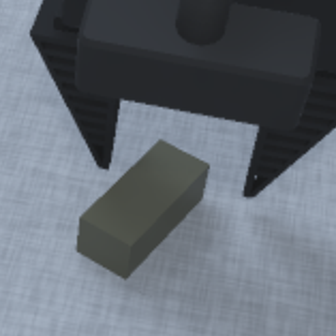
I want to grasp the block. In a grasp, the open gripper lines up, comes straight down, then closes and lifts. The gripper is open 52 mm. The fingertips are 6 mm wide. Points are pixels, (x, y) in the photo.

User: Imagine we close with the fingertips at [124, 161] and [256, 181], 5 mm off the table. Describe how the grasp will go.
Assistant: It slips out as the fingers close.
